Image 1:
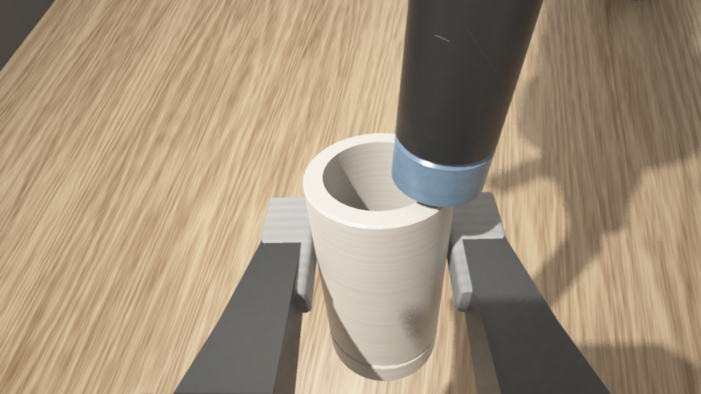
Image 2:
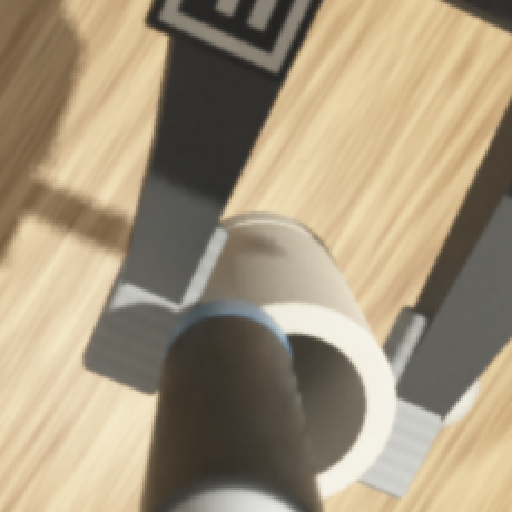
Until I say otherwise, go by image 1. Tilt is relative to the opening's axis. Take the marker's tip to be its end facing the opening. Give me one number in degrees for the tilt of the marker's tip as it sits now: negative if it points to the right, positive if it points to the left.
+5°

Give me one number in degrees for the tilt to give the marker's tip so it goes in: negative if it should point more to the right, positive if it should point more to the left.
-5°

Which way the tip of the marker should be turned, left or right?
It should be turned to the right.

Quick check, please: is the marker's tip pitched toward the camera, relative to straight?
No

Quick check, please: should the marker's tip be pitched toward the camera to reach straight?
Yes

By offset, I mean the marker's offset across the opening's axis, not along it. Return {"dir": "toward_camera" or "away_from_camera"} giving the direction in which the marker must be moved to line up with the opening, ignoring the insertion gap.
{"dir": "away_from_camera"}

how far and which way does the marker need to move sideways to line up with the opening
9.6 mm left
